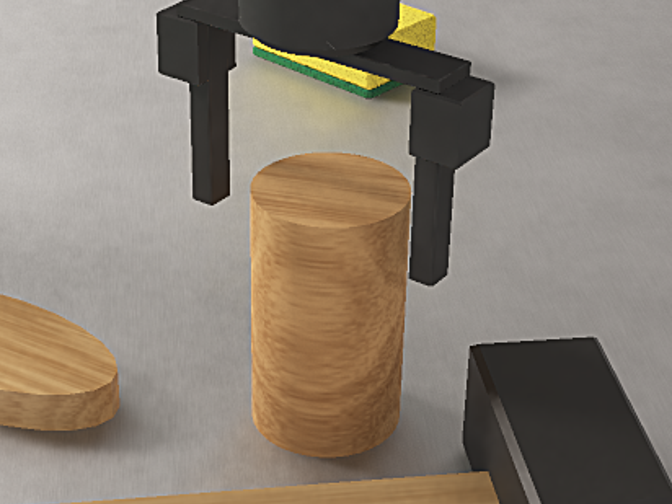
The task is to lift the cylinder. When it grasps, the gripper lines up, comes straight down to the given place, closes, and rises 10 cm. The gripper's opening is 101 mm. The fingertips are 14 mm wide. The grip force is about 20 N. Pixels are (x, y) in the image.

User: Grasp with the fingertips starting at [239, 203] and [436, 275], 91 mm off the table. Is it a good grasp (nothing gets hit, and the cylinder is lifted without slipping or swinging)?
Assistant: Yes.
